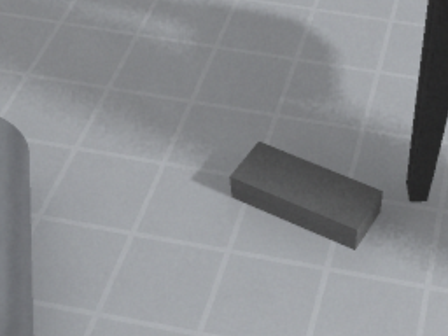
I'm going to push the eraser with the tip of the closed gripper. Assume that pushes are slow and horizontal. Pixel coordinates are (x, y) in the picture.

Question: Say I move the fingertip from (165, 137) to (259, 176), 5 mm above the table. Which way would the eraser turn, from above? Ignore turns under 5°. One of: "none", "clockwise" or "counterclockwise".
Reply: none

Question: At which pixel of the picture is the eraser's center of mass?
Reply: (305, 194)

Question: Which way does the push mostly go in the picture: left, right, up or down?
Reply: right
